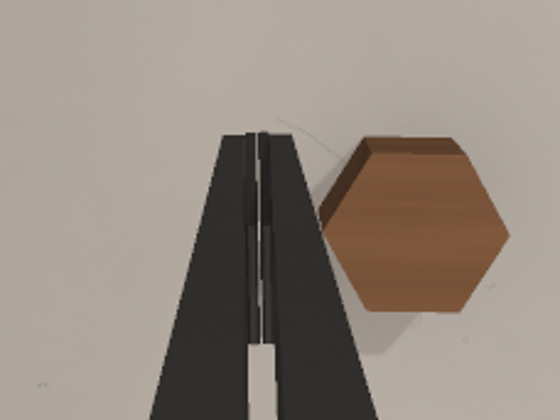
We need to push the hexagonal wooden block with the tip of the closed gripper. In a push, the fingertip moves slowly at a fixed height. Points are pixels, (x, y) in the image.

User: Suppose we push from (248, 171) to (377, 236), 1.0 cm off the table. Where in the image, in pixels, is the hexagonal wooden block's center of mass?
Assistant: (410, 222)

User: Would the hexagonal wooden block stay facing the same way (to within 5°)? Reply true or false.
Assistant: false
